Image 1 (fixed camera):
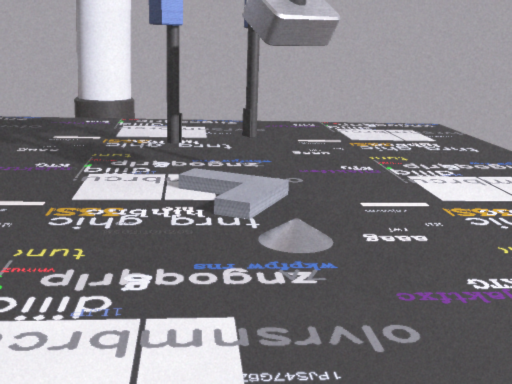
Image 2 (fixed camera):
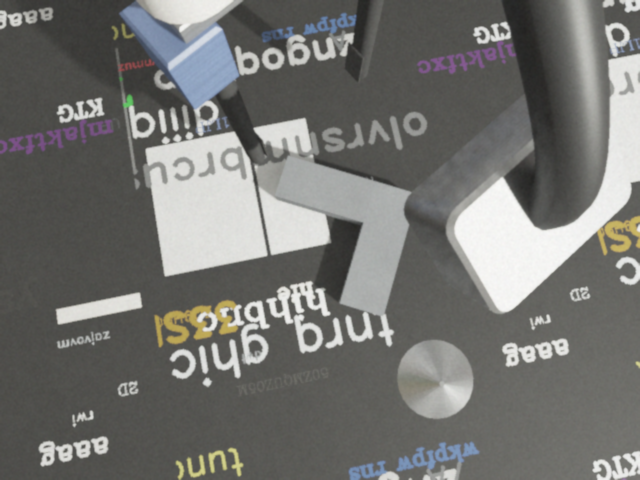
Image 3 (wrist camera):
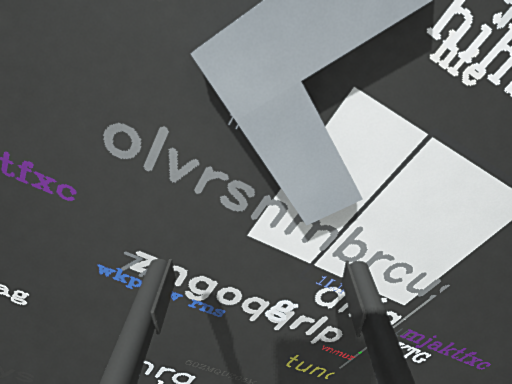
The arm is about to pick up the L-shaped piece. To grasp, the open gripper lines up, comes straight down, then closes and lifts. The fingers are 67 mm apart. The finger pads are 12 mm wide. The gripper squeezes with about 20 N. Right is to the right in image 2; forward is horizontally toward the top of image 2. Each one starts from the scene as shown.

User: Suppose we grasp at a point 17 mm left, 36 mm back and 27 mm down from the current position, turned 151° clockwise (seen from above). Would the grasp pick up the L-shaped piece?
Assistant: Yes

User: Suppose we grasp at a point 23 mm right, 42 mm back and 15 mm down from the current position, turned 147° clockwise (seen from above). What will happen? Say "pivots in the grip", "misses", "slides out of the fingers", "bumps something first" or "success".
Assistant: misses

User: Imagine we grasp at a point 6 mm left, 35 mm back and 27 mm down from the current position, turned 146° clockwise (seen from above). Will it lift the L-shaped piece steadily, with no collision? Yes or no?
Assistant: Yes

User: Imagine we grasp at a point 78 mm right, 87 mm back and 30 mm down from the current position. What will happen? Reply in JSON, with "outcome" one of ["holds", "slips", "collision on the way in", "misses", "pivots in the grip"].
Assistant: {"outcome": "collision on the way in"}

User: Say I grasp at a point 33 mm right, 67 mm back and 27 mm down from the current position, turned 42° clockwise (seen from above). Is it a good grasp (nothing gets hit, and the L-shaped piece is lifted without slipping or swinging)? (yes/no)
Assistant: yes

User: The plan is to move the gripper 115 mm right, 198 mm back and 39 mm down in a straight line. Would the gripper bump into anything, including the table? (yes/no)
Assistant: yes
